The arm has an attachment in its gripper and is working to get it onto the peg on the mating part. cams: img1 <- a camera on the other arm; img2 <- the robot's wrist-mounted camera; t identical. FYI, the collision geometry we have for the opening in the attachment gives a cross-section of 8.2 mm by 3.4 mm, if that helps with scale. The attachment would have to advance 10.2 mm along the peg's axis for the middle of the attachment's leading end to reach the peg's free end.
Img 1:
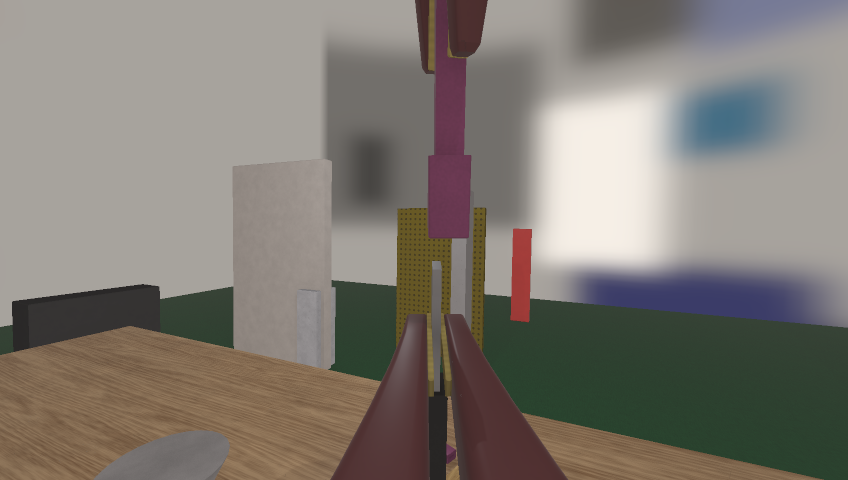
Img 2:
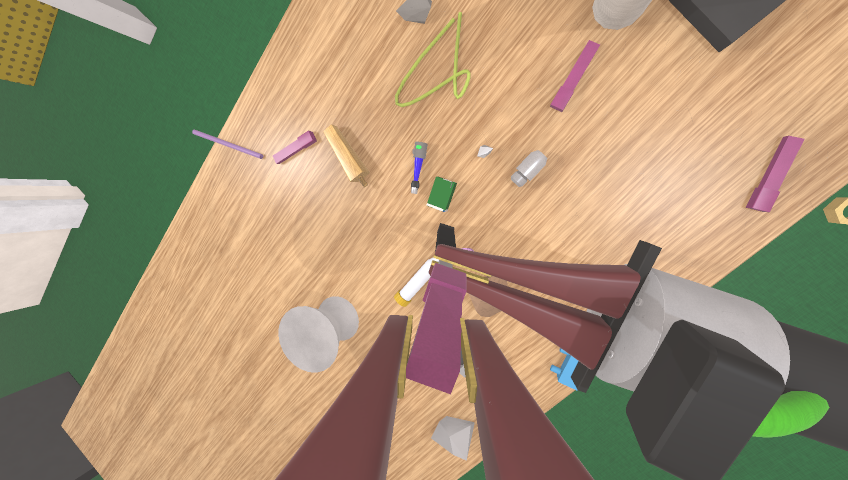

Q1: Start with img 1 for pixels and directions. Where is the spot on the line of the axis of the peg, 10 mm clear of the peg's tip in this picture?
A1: (436, 233)
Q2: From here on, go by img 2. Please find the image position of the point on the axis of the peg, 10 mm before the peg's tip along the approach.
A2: (445, 283)
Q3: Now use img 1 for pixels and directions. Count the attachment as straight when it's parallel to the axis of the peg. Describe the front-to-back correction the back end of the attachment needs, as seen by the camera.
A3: Leaning toward the camera
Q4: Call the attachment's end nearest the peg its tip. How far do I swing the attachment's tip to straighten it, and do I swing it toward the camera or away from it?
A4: 4°, away from the camera
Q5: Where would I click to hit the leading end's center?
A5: (446, 232)
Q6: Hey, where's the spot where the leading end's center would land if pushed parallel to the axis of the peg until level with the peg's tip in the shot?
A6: (446, 264)
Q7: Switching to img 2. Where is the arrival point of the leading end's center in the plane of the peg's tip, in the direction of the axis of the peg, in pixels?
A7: (447, 271)
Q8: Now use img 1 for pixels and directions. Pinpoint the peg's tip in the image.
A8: (436, 264)
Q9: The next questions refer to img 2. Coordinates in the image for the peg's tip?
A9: (445, 276)
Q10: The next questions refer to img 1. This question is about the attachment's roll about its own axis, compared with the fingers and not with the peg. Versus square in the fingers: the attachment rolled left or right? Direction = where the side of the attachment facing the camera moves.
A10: left
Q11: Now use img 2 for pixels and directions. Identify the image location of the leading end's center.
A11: (447, 278)
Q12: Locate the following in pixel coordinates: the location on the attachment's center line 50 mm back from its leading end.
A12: (439, 326)
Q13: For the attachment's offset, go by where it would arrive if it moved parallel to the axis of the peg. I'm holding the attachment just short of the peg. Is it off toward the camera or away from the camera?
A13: It's off toward the camera.
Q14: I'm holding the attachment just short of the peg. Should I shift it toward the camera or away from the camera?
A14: I should shift it away from the camera.
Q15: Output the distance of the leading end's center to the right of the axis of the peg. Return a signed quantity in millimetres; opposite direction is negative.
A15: 1
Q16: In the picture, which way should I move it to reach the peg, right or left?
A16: left
